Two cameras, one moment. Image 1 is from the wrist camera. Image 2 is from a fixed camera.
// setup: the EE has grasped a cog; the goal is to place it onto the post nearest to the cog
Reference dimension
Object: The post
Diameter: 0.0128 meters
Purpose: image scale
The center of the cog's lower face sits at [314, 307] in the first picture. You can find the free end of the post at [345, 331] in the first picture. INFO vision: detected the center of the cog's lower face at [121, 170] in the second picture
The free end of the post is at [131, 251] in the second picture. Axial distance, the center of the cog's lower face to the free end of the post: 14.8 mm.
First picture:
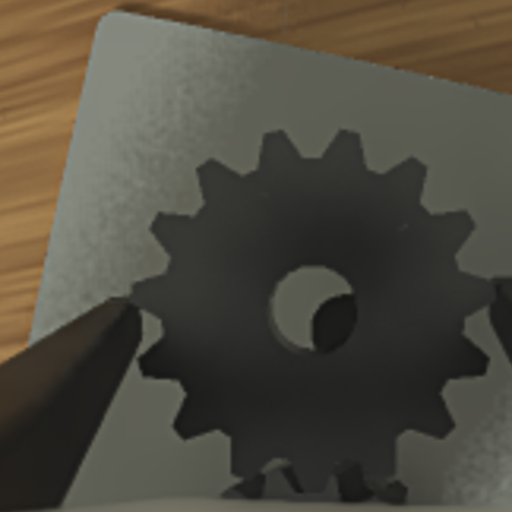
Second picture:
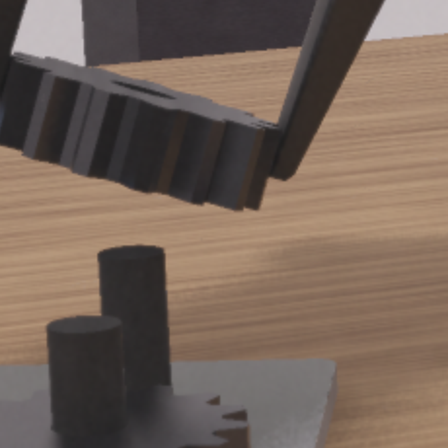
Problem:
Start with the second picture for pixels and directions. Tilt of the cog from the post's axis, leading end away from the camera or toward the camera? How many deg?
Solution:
4° toward

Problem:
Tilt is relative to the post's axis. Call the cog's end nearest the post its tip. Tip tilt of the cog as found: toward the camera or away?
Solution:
As found, the tip is tilted 4° toward the camera.

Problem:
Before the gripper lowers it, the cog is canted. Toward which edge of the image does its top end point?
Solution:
Right

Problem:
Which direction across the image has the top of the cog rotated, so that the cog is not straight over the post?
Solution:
Right

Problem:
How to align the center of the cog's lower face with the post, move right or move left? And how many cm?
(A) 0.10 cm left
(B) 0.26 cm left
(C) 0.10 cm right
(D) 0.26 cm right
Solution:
C

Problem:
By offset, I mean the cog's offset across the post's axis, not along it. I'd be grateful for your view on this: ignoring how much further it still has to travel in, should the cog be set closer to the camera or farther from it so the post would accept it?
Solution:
closer
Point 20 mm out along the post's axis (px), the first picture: [306, 342]
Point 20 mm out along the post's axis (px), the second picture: [125, 148]
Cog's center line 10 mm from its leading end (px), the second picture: [135, 120]
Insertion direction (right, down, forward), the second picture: [0.05, 0.99, 0.17]
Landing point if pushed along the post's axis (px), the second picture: [125, 246]
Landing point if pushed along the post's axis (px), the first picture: [342, 301]
